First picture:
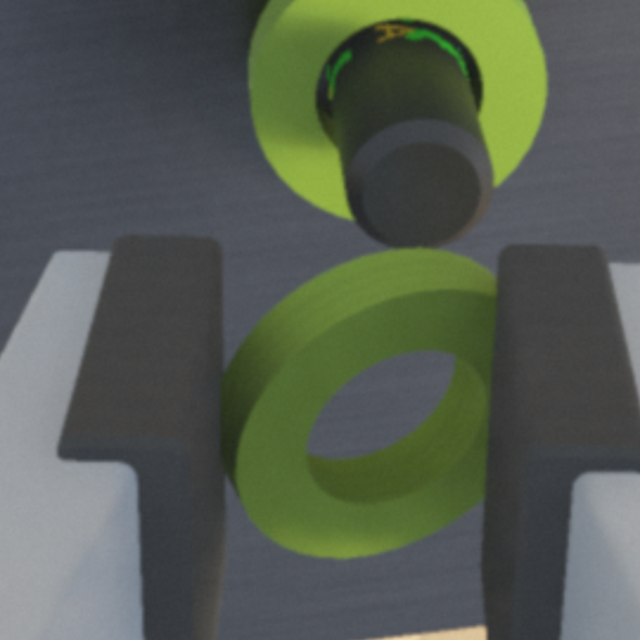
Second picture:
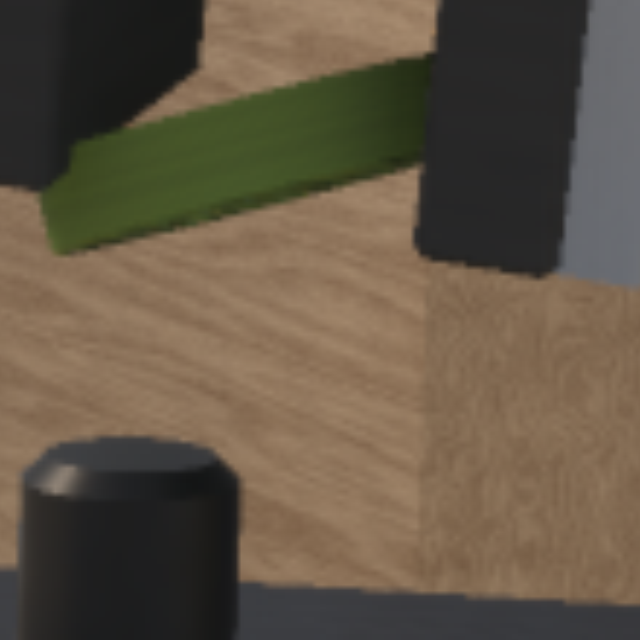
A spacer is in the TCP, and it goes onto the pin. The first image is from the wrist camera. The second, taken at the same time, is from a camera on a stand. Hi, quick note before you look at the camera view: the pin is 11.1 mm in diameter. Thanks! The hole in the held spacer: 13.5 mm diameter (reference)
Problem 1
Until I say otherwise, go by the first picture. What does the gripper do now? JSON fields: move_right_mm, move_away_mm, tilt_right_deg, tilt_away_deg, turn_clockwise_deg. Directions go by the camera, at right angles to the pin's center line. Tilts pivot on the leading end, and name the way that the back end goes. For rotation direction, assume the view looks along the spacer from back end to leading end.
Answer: {"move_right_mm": 6.3, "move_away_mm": -7.3, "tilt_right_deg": -17, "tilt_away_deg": -9, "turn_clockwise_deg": 0}
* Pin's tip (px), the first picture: (421, 194)
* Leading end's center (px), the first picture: (368, 384)
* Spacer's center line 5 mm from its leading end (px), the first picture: (397, 429)
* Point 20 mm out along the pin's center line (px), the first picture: (456, 347)
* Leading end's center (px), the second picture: (276, 199)
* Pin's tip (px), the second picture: (131, 454)
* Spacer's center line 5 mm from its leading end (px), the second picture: (251, 105)
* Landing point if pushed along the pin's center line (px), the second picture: (269, 430)
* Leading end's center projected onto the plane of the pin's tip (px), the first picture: (353, 293)
